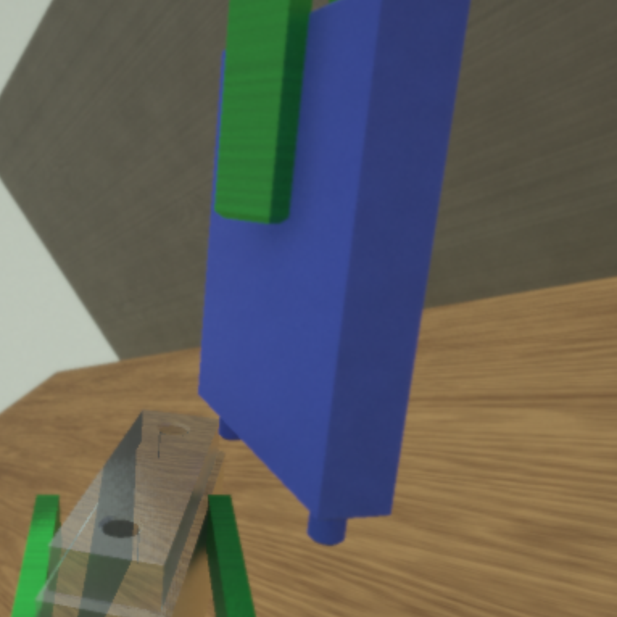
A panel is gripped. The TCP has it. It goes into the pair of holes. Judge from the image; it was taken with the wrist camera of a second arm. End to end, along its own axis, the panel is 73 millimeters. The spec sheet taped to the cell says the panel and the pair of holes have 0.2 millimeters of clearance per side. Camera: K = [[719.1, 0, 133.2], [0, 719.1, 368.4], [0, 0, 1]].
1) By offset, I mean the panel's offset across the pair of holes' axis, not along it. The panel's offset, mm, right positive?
21 mm
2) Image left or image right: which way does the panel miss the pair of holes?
Image right
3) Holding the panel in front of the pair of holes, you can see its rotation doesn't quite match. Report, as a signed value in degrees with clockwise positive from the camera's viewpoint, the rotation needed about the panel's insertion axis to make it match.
+26.2 degrees
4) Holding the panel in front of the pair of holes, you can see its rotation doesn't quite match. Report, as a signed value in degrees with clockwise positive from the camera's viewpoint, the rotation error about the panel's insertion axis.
-26.2 degrees
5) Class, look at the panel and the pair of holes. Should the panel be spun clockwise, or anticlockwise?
clockwise
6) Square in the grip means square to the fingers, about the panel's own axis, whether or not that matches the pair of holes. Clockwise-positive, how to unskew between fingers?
-22.1°
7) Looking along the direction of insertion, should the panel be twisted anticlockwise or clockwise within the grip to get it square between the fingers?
anticlockwise
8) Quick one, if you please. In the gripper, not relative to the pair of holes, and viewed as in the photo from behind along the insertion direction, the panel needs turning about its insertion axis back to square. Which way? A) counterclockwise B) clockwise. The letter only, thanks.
A
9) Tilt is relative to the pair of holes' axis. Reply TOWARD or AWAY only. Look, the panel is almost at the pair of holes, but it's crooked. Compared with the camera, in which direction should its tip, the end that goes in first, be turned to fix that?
AWAY
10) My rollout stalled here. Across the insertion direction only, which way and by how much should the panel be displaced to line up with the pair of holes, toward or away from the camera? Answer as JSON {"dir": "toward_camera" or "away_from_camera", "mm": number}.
{"dir": "away_from_camera", "mm": 2}
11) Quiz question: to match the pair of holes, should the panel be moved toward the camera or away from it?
Away from it
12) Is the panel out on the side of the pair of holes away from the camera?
No
